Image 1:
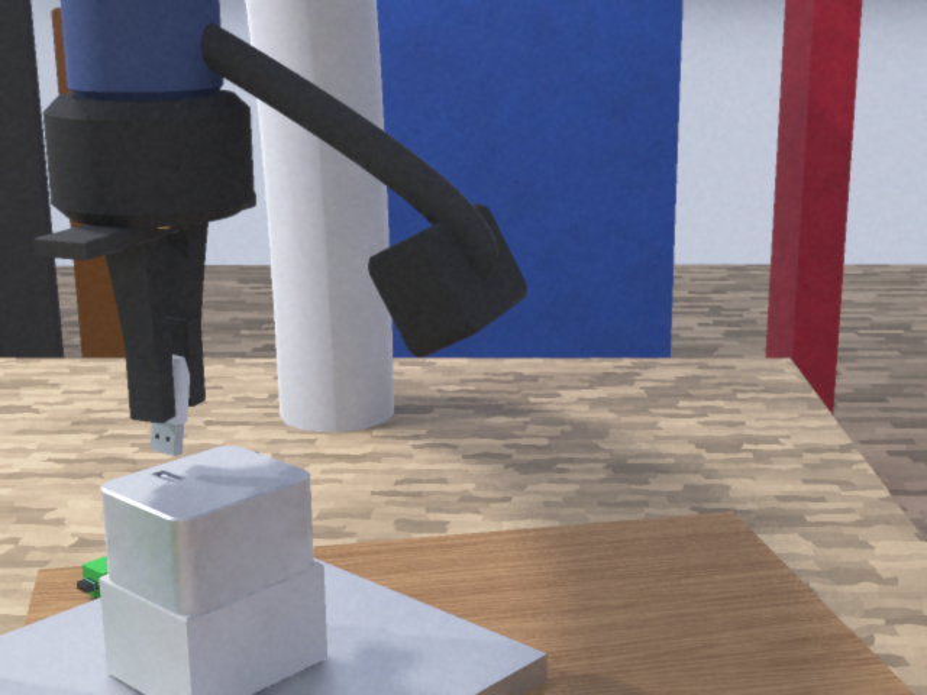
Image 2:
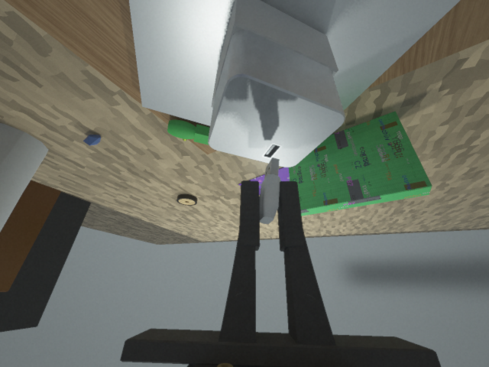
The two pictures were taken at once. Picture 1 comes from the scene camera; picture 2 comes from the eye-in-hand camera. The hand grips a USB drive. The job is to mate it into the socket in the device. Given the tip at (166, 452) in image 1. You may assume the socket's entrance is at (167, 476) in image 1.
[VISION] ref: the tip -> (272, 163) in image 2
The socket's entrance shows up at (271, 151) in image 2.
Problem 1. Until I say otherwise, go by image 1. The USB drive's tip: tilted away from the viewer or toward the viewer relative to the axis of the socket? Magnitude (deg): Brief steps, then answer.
Tip at (166, 452)
10 mm back along its center line: (167, 425)
If it were straight, that would be at (164, 425)
The difference has a component of 0.7 px away from the viewer
At about 0.87 px/mm, that's 0.7 / 0.87 = 0.8 mm
Its rear end leans asin(0.8 / 10) = 5° that way, so its tip points toward the viewer
Answer: 5 degrees toward
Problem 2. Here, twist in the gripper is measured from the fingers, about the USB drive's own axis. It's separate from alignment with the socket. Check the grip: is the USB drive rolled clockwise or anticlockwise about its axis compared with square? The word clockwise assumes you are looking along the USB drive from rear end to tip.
clockwise
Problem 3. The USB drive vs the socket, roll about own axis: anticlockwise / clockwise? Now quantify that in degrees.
9 degrees anticlockwise
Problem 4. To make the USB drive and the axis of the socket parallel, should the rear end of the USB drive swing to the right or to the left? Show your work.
Tip at (166, 452)
10 mm back along its center line: (167, 425)
If it were straight, that would be at (164, 425)
The difference has a component of 3.4 px to the right
At about 2.88 px/mm, that's 3.4 / 2.88 = 1.2 mm
Its rear end leans asin(1.2 / 10) = 7° that way, so its tip points to the left
Answer: left
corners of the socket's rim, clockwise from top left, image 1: (151, 474), (163, 470), (184, 478), (172, 482)
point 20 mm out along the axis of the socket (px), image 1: (163, 423)
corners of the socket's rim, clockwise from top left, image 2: (272, 144), (280, 146), (270, 158), (263, 156)
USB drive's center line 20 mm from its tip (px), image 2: (269, 193)
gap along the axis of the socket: 9.3 mm
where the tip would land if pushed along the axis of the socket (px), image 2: (271, 151)
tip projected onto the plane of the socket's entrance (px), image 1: (168, 476)
